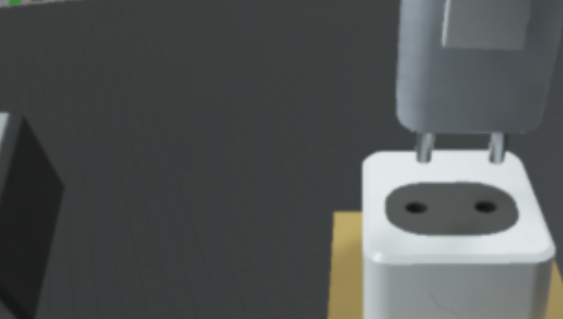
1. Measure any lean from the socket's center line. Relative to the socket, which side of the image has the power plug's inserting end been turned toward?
Left
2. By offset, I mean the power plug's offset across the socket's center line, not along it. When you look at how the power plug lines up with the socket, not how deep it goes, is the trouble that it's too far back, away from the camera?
No
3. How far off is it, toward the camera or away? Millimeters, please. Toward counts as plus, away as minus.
+1.6 mm
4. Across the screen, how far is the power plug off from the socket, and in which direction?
1.7 mm to the right
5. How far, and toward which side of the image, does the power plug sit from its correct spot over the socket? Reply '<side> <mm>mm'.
right 1.7mm
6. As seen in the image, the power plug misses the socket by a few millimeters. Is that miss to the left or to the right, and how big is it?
To the right, 1.7 mm
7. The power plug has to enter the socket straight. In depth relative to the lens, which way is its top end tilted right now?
Toward the lens
